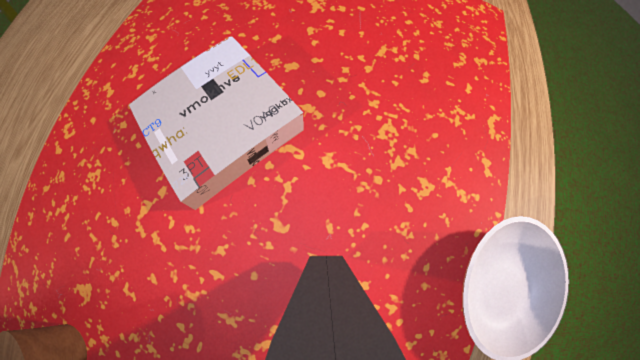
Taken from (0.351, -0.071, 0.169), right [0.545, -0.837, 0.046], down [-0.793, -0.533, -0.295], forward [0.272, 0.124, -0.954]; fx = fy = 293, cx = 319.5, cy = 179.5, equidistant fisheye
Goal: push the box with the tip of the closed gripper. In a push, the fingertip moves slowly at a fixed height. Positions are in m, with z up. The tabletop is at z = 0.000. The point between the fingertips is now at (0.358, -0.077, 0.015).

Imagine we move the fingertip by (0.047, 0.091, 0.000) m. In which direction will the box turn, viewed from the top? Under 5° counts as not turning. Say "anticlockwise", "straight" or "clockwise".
anticlockwise
